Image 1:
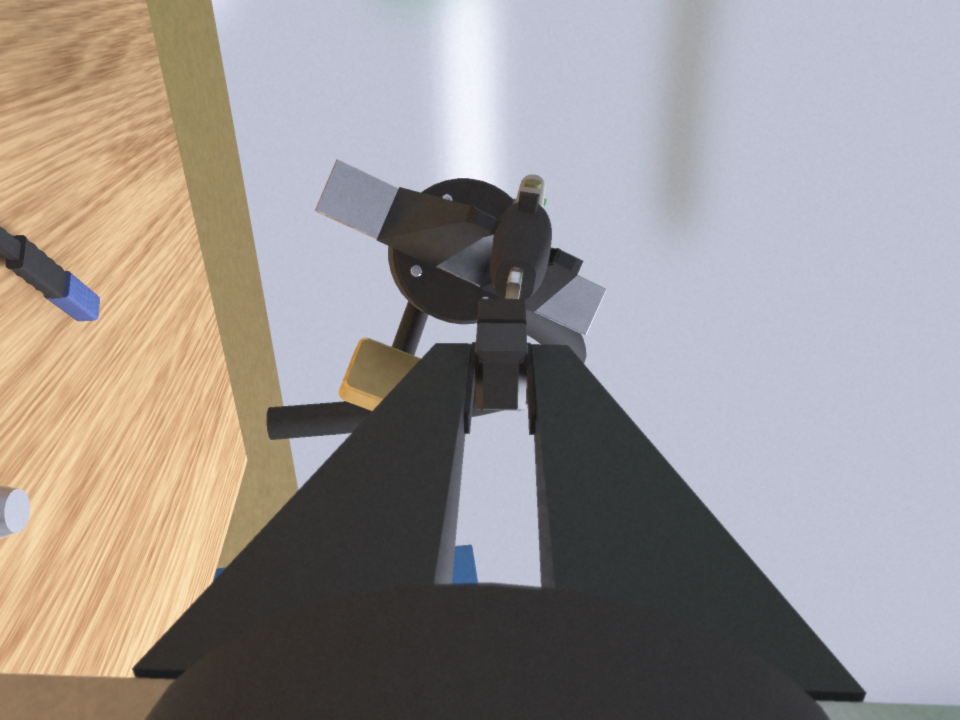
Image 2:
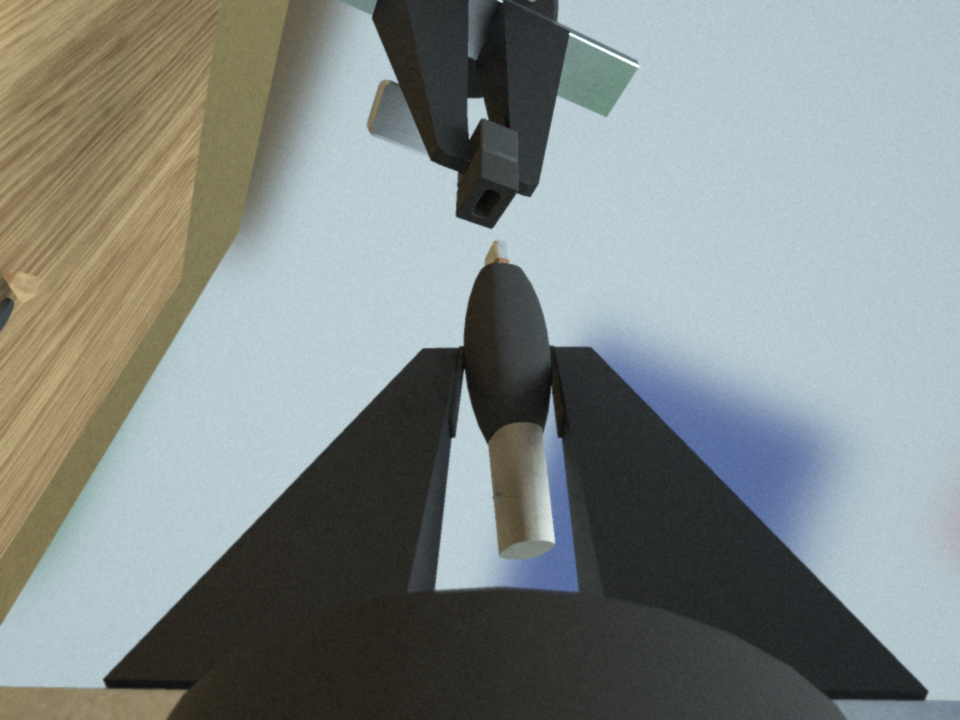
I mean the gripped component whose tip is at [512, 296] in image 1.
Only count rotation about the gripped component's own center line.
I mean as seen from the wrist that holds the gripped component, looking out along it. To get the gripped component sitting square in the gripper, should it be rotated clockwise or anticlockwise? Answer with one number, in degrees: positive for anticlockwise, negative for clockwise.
+21
